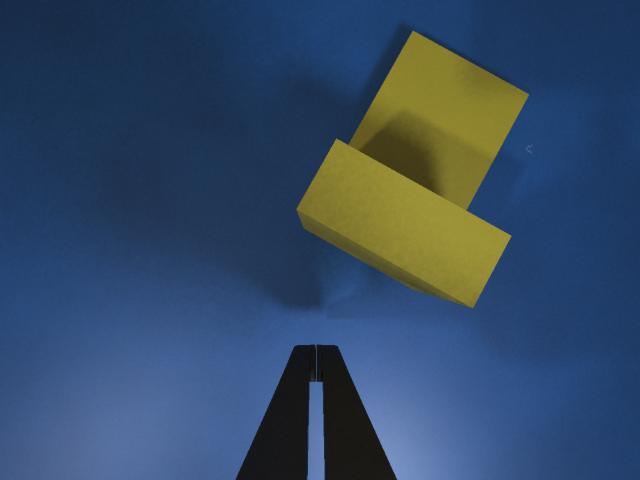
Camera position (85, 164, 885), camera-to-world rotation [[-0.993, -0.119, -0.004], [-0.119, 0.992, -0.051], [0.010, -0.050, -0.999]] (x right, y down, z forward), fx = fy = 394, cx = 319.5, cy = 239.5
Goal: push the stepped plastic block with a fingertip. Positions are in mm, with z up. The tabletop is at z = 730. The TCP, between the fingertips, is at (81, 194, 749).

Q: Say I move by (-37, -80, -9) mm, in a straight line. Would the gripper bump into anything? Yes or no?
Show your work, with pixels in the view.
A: Path of the gripper's tip: (316, 349) to (440, 139)
Height above the table: 19 mm to 10 mm
After 31 mm, a finger hits the stepped plastic block at (383, 268).
Answer: Yes

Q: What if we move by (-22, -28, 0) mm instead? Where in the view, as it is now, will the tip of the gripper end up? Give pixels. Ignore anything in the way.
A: (388, 275)

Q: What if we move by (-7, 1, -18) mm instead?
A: (334, 343)
